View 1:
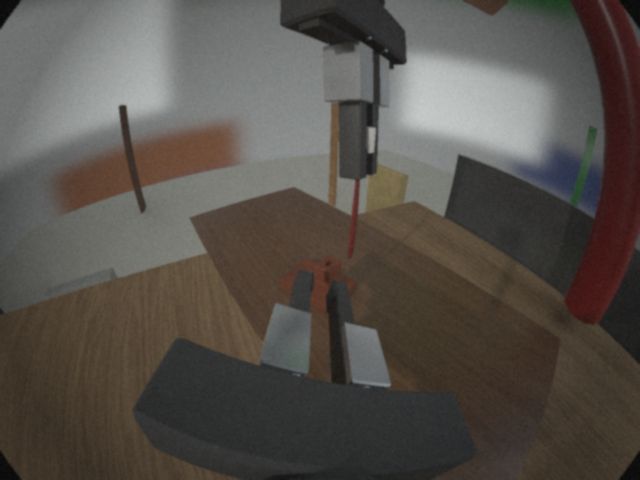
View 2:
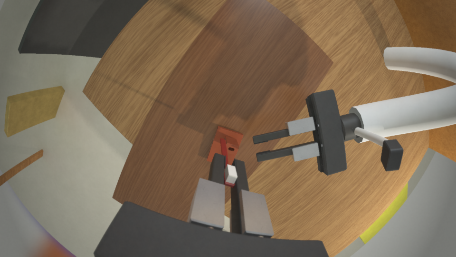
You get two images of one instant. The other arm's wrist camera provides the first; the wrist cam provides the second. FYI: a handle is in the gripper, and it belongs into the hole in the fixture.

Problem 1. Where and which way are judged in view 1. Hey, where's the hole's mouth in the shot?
[328, 263]

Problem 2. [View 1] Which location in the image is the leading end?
[350, 257]

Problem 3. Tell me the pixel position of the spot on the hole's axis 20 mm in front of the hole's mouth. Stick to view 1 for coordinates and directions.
[329, 247]

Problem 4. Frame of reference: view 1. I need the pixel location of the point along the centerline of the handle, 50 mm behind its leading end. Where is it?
[354, 215]

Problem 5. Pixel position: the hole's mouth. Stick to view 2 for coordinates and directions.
[231, 149]

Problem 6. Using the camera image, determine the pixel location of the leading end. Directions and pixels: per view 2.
[222, 139]

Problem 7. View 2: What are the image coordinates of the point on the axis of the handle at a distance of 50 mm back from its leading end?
[224, 150]

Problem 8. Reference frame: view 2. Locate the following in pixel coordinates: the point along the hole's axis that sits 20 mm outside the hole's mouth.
[232, 154]

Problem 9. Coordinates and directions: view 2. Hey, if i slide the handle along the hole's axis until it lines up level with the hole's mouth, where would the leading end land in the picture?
[222, 138]

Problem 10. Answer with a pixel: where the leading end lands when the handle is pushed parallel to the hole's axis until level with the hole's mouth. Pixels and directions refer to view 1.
[350, 257]

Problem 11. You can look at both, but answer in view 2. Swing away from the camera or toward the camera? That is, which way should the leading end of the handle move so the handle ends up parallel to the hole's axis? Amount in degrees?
0 deg

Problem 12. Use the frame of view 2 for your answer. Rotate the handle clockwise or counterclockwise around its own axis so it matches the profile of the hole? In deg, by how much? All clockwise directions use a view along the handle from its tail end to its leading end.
Unclear from this view: somewhere between 18 deg clockwise and 24 deg counterclockwise. I'd look again from closer, or from another side.

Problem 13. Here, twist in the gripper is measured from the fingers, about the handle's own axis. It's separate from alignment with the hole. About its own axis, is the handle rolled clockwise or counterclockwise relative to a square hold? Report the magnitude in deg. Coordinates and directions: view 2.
Unclear from this view: somewhere between 9 deg clockwise and 33 deg counterclockwise. A closer look or another angle would help.

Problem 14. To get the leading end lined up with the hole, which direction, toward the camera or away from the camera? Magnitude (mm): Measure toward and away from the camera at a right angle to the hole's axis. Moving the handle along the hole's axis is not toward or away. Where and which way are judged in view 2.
away, 22.3 mm

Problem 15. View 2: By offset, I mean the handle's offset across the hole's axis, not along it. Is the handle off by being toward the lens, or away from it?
Toward the lens, 22.3 mm.

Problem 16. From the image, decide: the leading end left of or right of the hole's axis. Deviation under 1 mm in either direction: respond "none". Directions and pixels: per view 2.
left

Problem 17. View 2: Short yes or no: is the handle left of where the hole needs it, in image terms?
Yes
